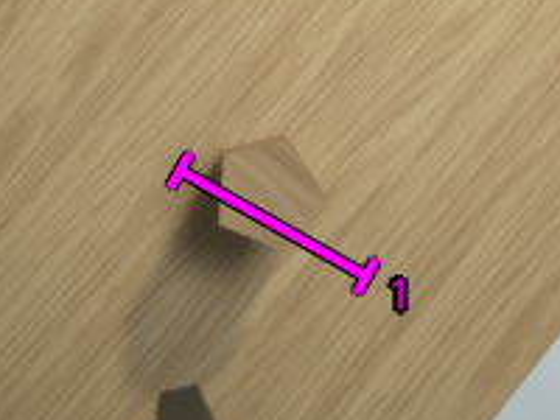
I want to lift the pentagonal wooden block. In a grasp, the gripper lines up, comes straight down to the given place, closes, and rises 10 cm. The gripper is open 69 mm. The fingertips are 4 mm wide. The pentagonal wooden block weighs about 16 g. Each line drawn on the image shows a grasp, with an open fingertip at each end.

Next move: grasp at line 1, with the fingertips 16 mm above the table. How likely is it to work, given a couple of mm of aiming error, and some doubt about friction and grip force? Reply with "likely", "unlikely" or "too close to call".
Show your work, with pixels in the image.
Open fingertips: (180, 170) and (366, 276)
Way in: clear.
The fingers overlap it by 22 mm from their tips.
Width at the pads: 24 mm
Once gripped, the pads press on it about 20° from head-on.
Weight: about 16 g
Center of mass: (264, 187), 9 mm horizontally from the middle of where it's gripped
The pads can hold that.
Answer: likely
